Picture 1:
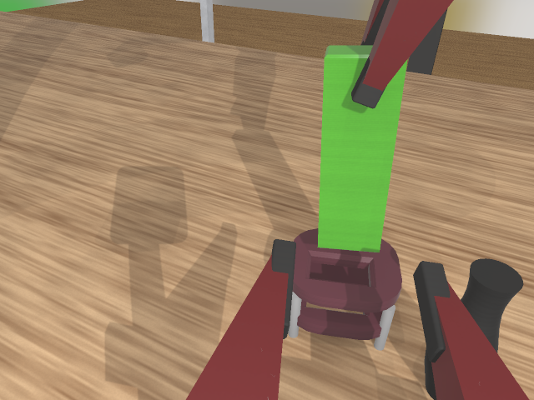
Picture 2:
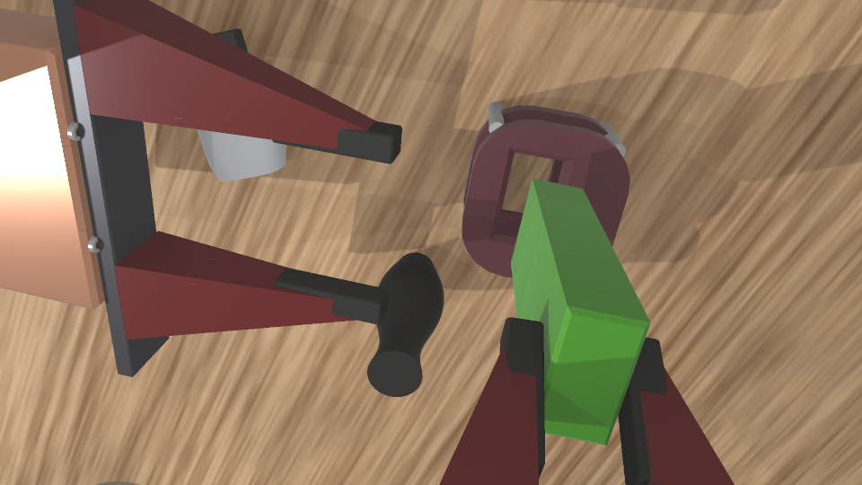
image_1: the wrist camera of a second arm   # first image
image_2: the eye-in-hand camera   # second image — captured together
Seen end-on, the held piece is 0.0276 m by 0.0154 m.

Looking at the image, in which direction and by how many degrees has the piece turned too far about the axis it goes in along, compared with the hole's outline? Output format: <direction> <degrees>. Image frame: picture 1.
clockwise 2
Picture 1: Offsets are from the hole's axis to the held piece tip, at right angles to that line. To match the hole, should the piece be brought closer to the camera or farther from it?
Closer
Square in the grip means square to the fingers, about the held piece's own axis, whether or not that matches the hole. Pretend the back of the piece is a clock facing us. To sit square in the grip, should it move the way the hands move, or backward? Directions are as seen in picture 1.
It should move backward, 4°.
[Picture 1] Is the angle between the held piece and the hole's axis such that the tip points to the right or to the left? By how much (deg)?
4° right
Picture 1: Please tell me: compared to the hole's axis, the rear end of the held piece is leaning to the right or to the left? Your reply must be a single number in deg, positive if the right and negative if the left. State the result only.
-4
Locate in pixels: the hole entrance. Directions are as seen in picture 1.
[340, 267]
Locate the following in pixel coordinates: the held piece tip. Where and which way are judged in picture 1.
[348, 240]
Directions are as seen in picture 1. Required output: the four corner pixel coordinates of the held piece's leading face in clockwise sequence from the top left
[321, 230], [375, 234], [376, 252], [319, 247]
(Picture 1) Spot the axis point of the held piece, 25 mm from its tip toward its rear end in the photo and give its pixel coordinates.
[352, 196]
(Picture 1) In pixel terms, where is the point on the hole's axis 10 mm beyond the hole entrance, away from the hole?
[343, 252]
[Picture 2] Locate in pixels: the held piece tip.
[545, 225]
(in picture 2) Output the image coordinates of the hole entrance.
[530, 200]
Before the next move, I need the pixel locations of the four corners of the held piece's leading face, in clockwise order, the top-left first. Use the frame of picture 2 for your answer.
[534, 181], [578, 190], [556, 267], [514, 258]
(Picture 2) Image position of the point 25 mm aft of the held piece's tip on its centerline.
[554, 255]
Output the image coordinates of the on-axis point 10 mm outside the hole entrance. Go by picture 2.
[532, 212]
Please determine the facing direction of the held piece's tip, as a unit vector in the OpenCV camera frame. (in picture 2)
[0.07, -0.36, 0.93]
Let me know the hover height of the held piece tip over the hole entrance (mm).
14
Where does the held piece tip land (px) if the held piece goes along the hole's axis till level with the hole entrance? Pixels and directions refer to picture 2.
[542, 208]
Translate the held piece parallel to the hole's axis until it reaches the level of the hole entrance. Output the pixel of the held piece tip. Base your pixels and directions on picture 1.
[344, 262]
